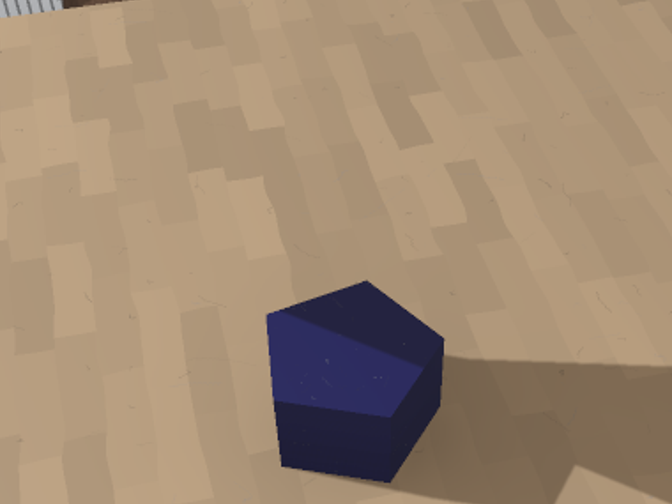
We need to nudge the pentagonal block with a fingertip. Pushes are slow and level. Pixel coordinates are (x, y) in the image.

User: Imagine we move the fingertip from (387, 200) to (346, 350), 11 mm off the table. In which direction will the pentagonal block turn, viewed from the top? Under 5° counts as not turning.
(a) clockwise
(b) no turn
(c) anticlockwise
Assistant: b
